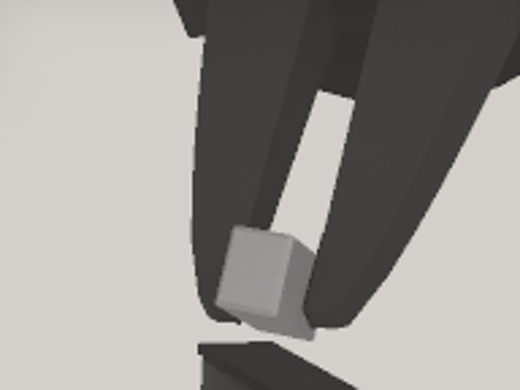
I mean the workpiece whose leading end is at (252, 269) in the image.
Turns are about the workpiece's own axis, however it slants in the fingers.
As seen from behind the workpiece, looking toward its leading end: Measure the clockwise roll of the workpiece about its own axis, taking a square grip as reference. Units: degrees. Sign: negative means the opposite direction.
-7.6

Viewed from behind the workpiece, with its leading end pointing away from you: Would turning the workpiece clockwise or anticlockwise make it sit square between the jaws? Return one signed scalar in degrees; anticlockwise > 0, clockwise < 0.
-7.6

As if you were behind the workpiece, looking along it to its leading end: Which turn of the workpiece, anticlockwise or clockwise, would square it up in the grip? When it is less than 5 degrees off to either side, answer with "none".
clockwise
